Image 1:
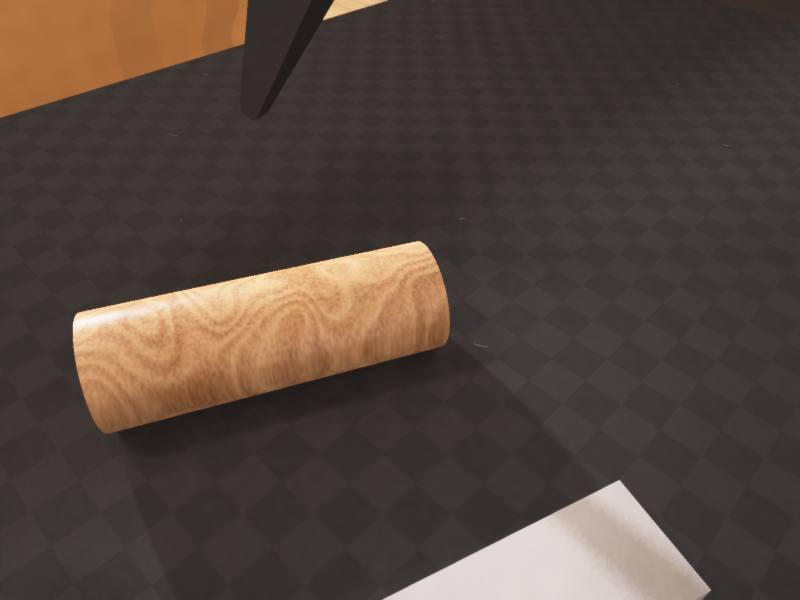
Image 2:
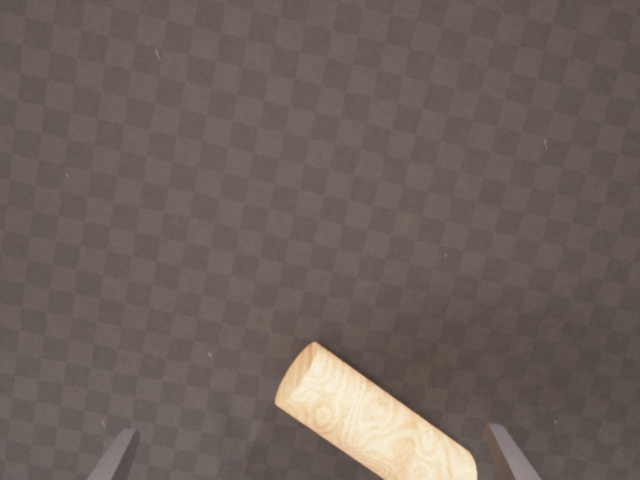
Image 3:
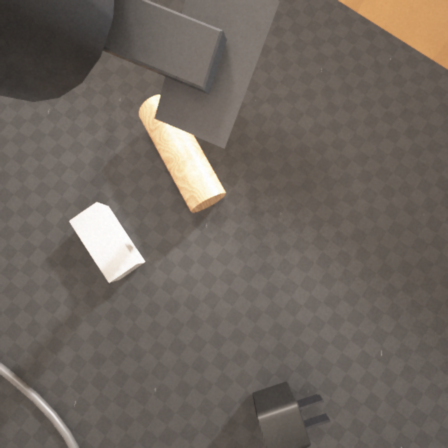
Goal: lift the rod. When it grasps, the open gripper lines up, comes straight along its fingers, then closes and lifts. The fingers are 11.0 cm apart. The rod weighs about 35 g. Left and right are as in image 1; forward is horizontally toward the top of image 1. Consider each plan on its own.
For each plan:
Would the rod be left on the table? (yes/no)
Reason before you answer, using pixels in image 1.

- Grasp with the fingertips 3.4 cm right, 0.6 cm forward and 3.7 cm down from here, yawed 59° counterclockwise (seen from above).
Open fingertips: [207, 213] and [342, 514]
Their height above the table: 1.7 cm
Way in: clear.
The fingers overlap it by 1.5 cm from their tips.
Width at the pads: 2.9 cm
Once gripped, the pads press on it about 10° from head-on.
Weight: about 35 g
Center of mass: [273, 330]
The pads can hold that.
Answer: no

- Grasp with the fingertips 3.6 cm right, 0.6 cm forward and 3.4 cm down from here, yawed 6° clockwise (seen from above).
Open fingertips: [50, 476] and [400, 221]
Their height above the table: 2.0 cm
Way in: clear.
The fingers overlap it by 1.2 cm from their tips.
They meet a corner or a slope.
That's too steep for friction to hold.
Answer: yes
